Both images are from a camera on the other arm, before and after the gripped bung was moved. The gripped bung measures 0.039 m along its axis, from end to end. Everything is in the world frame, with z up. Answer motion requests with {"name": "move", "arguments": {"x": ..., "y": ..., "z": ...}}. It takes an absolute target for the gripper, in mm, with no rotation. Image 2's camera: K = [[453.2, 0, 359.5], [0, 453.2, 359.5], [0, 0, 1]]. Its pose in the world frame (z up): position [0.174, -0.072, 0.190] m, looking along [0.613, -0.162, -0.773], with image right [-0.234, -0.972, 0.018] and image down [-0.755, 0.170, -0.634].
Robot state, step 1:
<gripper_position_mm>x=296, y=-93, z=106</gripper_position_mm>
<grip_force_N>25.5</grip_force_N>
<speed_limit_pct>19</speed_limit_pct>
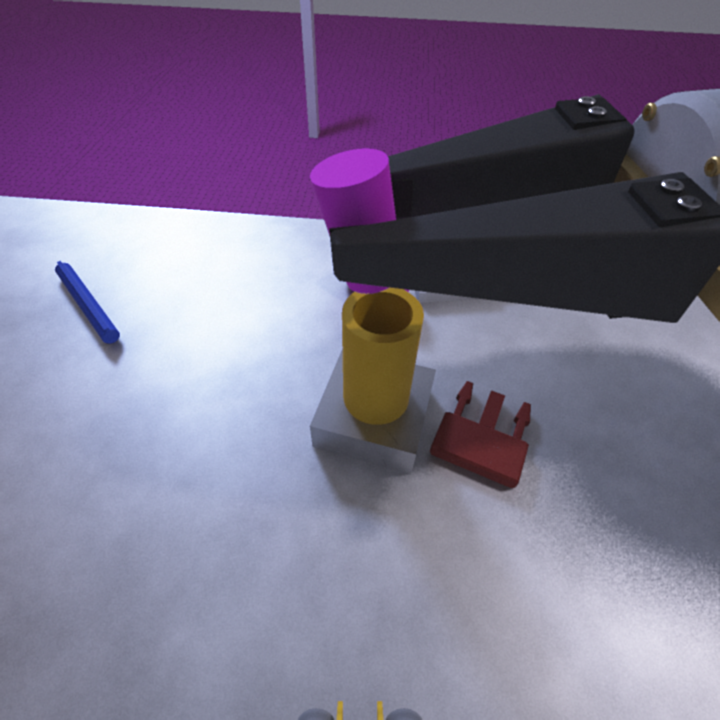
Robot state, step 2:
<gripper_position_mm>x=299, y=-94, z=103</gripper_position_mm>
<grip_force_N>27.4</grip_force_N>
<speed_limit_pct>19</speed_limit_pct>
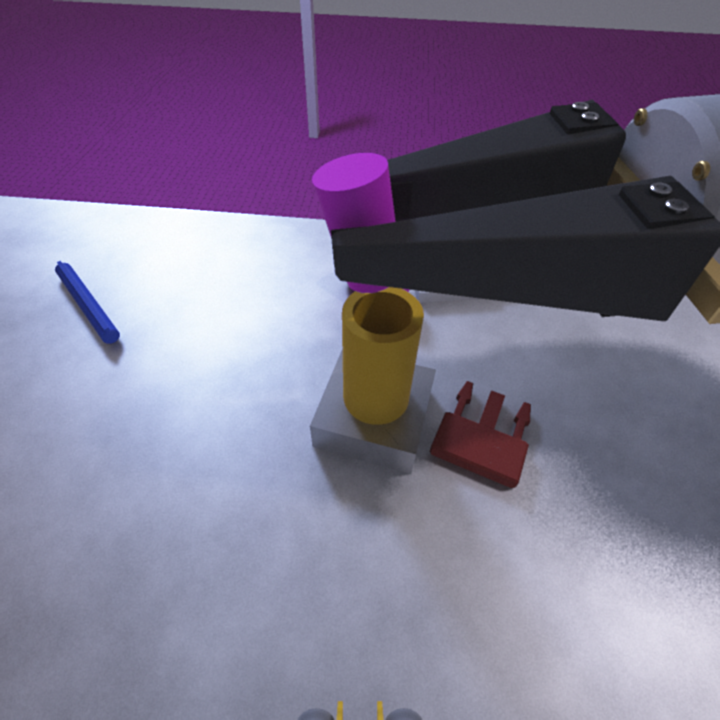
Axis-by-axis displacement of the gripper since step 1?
x=3, y=-1, z=-3
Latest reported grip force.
27.4 N
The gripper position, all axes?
x=299, y=-94, z=103
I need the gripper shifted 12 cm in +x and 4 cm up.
{"name": "move", "arguments": {"x": 419, "y": -94, "z": 143}}
